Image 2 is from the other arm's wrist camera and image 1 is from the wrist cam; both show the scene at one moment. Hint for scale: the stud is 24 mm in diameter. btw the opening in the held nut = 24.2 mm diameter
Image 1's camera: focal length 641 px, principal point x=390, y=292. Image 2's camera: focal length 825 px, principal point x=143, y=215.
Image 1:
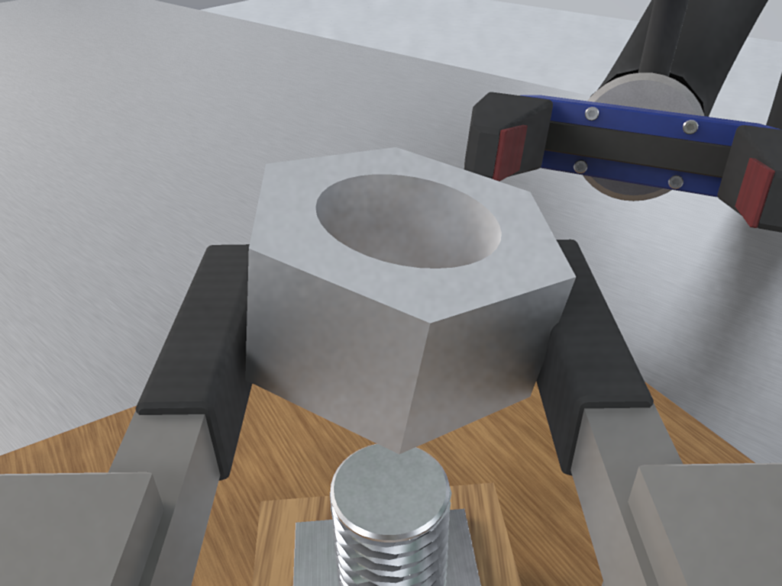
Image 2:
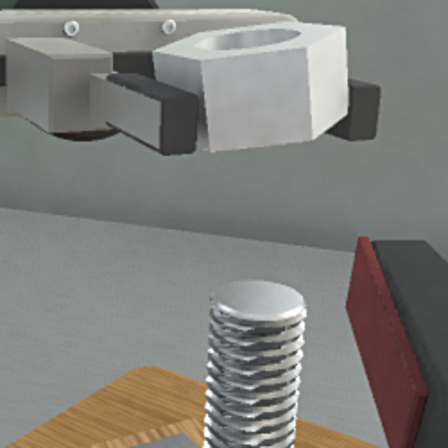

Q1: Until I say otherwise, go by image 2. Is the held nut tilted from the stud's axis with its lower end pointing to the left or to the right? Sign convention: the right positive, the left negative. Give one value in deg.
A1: 8.2
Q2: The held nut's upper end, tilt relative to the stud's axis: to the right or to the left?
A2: Left
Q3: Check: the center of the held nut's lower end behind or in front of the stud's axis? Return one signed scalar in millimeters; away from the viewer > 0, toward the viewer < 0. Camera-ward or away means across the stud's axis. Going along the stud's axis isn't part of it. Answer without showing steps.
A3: 5.4
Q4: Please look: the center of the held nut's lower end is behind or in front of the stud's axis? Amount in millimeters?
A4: Behind, 5.4 mm
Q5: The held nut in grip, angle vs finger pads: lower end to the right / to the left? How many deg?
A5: Right, 9.3 degrees
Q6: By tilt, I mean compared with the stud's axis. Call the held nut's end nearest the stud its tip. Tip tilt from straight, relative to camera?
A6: 4.4° away from the camera.
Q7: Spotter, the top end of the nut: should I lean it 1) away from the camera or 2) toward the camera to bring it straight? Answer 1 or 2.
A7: 1
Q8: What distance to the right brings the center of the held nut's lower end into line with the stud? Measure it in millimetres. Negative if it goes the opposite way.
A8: 3.4
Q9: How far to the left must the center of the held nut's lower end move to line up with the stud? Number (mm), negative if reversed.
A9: -3.4
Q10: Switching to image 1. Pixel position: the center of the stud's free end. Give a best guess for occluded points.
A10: x=389, y=485
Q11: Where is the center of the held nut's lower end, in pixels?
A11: x=386, y=337
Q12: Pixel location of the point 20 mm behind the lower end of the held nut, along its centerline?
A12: x=408, y=218
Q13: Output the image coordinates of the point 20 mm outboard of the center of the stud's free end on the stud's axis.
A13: x=388, y=411
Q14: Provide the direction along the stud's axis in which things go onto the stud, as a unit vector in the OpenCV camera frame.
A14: [0.01, 0.82, 0.57]
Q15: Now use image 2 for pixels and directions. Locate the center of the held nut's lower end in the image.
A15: x=255, y=124
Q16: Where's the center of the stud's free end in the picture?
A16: x=258, y=296
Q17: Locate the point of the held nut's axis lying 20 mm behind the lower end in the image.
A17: x=247, y=40
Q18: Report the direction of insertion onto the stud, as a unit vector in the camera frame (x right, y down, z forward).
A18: [-0.02, 0.95, 0.30]
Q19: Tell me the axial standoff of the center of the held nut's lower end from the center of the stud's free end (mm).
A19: 41.9 mm
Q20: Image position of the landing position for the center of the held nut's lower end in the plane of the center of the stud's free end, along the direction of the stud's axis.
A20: x=245, y=287
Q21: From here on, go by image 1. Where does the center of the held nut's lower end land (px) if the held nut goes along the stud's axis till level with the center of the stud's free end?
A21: x=390, y=513
